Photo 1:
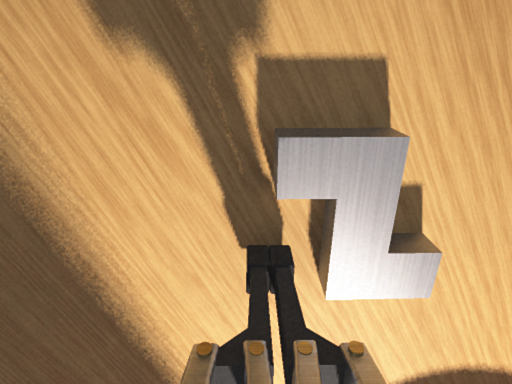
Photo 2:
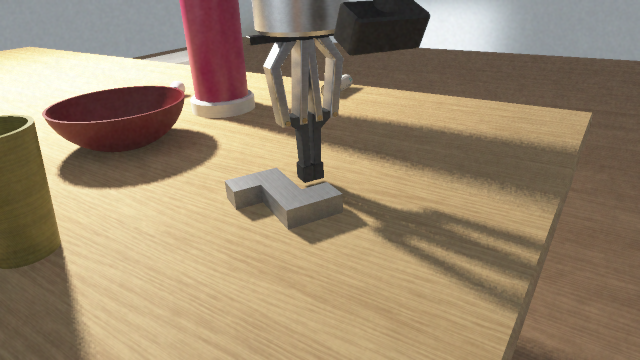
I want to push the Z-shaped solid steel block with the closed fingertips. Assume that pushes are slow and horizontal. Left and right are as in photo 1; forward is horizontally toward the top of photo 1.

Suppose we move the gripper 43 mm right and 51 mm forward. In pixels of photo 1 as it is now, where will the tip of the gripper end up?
(375, 153)

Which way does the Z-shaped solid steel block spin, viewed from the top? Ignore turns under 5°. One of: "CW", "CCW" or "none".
CW

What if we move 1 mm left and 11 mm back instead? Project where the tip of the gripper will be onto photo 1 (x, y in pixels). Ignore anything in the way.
(265, 278)

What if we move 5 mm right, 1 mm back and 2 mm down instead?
(279, 258)
